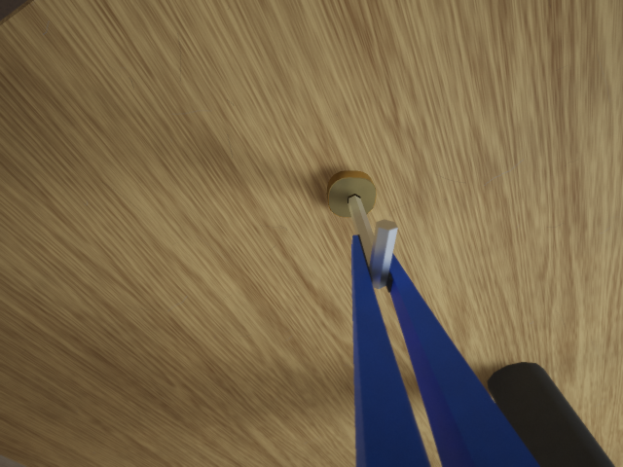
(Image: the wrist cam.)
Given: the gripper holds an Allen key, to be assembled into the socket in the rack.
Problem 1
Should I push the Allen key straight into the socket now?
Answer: Yes. It's lined up and straight, so push it straight in.
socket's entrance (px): (354, 200)
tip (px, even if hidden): (354, 201)
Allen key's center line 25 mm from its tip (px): (360, 222)
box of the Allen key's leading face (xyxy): [348, 196, 359, 206]
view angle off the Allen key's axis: 28°
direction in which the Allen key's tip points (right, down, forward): [-0.02, -0.53, 0.85]
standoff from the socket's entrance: 1 mm
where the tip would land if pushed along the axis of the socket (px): (353, 200)
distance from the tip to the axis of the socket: 0 mm
